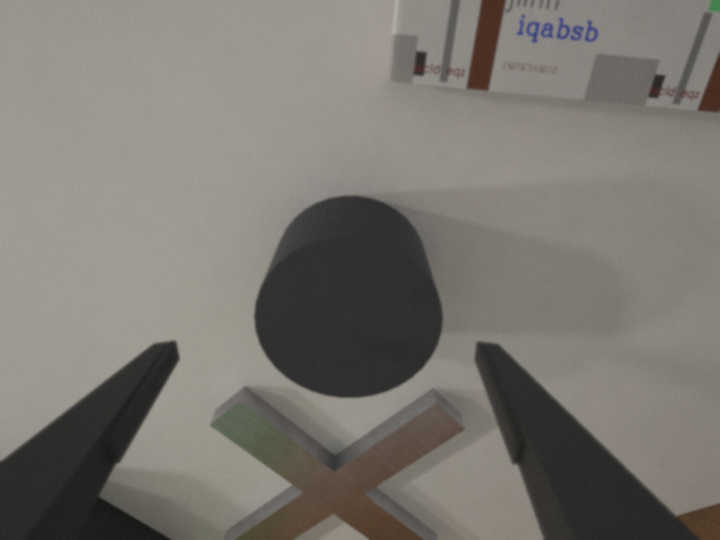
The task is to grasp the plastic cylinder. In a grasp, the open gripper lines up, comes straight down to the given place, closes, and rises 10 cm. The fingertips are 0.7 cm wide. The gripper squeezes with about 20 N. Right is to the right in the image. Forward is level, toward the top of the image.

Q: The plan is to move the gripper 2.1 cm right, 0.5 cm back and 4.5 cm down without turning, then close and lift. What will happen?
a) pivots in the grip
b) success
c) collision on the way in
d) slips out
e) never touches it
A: c

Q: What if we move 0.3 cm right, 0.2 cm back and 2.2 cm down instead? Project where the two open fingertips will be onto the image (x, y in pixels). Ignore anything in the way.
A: [211, 316] and [470, 316]

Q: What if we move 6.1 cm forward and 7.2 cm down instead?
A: [218, 108] and [450, 109]

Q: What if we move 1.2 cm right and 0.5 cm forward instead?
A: [217, 336] and [518, 336]

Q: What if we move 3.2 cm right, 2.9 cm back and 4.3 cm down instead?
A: [305, 347] and [522, 347]

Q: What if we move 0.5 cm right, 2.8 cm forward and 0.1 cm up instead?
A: [179, 265] and [505, 266]

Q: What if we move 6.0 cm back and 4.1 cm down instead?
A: [234, 408] and [439, 408]

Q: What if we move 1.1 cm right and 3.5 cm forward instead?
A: [197, 242] and [529, 243]
